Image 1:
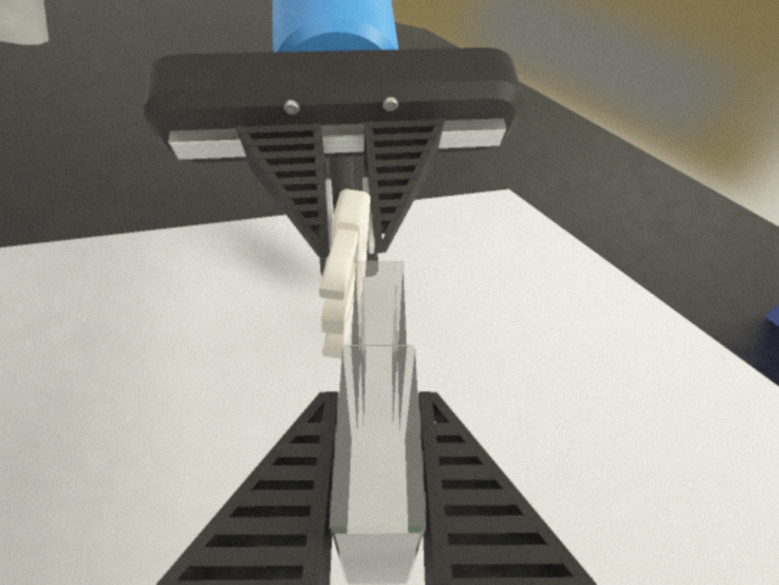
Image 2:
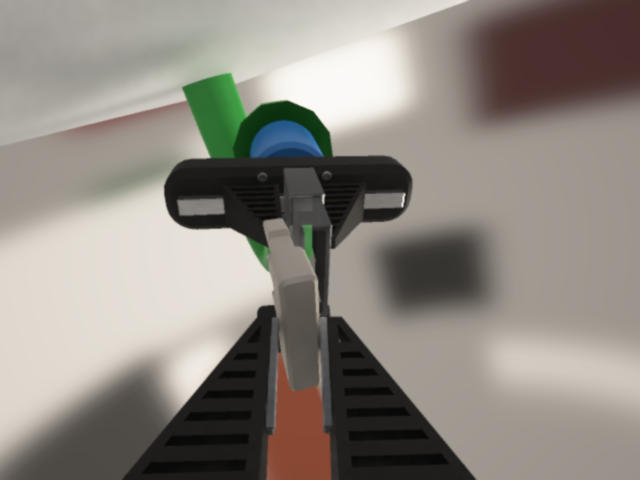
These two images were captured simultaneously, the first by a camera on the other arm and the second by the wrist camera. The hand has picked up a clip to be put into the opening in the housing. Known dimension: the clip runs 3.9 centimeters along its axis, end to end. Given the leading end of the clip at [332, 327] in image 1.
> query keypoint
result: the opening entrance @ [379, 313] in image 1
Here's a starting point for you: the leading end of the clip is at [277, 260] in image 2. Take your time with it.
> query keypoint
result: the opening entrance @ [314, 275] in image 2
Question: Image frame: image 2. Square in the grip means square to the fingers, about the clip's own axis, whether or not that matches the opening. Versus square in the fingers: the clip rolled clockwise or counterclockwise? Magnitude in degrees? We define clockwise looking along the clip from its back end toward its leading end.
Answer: Counterclockwise, 4 degrees
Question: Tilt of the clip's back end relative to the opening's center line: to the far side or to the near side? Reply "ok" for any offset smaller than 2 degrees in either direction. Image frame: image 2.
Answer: ok
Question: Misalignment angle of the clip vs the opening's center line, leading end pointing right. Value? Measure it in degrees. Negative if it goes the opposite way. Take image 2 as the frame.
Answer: -7
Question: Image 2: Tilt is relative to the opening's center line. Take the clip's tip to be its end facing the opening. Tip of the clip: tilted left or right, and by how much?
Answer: Left by 7°
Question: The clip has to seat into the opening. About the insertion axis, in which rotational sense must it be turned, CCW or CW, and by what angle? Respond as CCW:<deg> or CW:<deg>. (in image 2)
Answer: CW:4
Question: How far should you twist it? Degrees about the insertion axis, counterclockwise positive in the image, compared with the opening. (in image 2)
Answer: -4
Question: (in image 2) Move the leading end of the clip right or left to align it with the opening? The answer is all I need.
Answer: Right
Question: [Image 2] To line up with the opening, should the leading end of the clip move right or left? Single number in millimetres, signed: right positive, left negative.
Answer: 12
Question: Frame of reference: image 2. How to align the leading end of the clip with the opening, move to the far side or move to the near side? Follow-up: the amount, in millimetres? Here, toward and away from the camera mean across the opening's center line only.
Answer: Far side, 10 mm
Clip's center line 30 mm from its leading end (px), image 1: [349, 254]
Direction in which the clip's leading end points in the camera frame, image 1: [-0.11, 0.74, -0.66]
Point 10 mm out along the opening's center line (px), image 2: [318, 291]
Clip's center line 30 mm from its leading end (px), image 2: [295, 317]
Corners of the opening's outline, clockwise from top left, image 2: [304, 231], [326, 230], [323, 313], [303, 314]
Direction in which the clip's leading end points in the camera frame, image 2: [-0.27, -0.48, 0.83]
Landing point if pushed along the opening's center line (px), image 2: [277, 257]
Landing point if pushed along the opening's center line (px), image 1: [331, 332]
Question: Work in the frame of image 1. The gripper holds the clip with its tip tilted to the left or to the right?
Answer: The tip is tilted to the left.
